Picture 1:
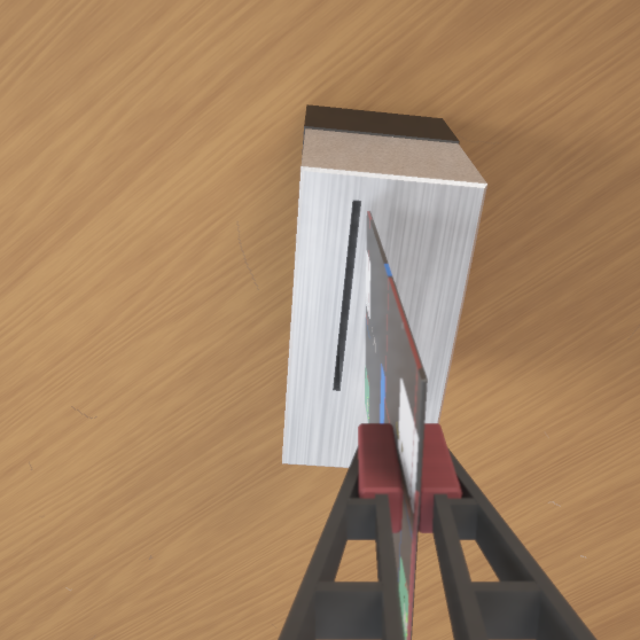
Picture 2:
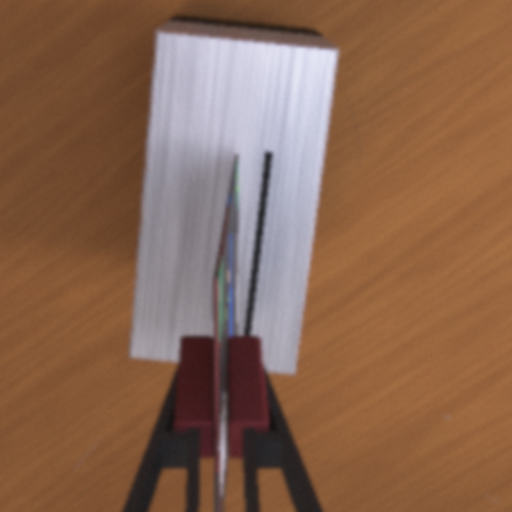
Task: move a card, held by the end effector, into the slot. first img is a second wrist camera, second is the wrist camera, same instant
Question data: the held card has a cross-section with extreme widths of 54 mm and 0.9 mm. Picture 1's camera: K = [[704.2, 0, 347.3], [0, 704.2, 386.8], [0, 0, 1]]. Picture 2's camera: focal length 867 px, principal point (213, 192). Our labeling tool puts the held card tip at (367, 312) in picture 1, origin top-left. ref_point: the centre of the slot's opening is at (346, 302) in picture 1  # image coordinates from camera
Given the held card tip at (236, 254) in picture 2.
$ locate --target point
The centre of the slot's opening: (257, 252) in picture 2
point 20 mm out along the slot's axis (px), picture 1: (348, 337)
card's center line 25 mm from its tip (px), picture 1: (376, 355)
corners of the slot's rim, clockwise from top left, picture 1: (352, 200), (361, 201), (340, 390), (332, 390)
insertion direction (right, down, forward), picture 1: [-0.03, -0.52, 0.85]
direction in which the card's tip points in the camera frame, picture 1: [-0.06, -0.49, 0.87]
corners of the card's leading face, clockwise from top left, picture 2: (235, 158), (238, 158), (237, 343), (234, 343)
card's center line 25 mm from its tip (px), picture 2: (232, 290)
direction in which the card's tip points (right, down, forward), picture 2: [0.06, -0.27, 0.96]
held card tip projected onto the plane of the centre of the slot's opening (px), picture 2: (236, 249)
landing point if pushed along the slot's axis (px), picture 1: (366, 305)

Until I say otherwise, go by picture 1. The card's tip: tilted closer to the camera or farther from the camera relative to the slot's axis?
farther

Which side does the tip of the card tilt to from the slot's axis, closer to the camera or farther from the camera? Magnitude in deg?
1.7° farther

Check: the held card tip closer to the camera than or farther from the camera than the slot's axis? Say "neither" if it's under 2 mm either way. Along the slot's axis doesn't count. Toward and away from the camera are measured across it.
neither

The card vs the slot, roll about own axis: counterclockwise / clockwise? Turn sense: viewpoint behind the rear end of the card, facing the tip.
counterclockwise

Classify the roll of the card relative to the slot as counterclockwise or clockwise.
counterclockwise
